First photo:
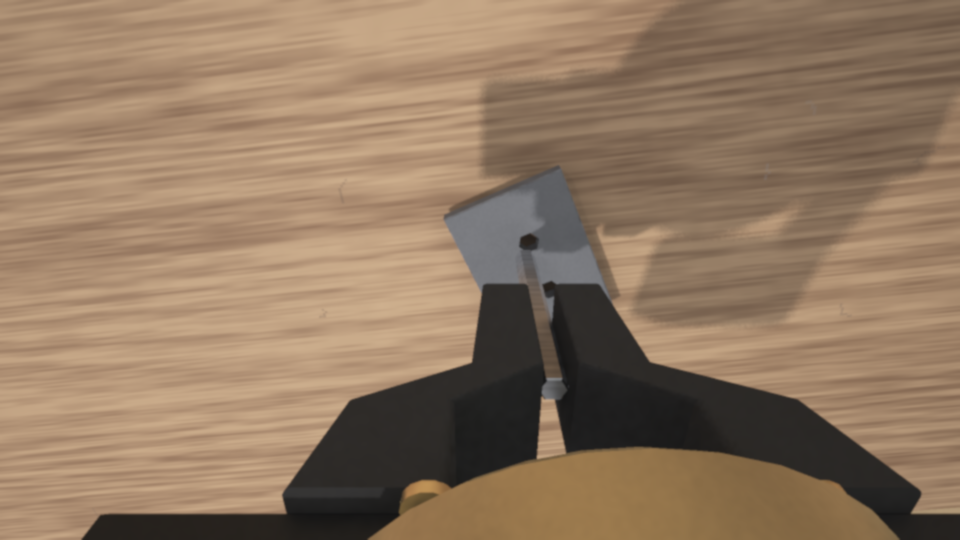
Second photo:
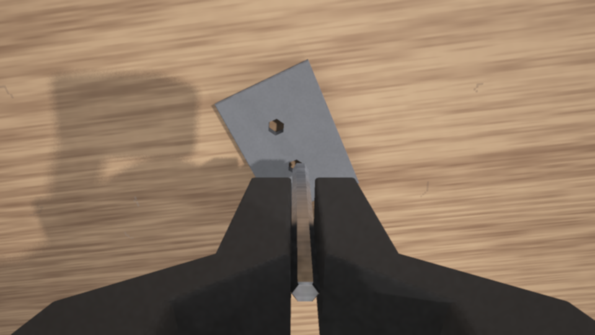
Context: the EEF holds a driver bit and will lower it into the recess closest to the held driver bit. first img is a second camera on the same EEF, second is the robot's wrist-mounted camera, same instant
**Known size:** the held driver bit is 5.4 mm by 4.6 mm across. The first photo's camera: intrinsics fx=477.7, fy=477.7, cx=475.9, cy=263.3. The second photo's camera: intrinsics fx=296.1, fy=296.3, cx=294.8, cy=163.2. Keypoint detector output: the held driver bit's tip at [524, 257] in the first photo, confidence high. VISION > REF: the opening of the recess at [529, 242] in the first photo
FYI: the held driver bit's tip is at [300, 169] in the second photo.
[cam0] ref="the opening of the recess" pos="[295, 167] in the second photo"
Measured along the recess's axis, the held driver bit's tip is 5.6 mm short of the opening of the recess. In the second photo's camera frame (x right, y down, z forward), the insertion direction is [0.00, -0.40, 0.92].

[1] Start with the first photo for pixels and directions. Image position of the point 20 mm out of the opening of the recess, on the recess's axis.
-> [537, 276]
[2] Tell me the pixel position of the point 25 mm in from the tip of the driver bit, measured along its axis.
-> [535, 306]
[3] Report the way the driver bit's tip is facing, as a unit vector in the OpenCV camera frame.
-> [0.00, -0.44, 0.90]
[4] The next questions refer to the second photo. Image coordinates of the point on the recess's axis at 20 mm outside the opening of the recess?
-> [296, 195]
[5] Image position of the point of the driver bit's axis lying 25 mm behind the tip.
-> [302, 209]
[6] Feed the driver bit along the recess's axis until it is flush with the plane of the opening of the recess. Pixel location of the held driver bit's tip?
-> [300, 162]
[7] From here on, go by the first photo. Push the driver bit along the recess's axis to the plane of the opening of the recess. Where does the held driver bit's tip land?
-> [523, 248]
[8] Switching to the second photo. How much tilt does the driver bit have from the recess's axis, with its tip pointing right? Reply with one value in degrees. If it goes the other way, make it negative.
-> 0
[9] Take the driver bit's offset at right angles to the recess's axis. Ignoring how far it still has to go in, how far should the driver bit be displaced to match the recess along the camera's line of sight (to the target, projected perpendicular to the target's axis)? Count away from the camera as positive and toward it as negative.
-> +1.7 mm
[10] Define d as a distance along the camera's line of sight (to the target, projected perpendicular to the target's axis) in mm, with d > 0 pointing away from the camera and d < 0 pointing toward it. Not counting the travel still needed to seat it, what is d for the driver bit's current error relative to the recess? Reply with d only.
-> -1.7
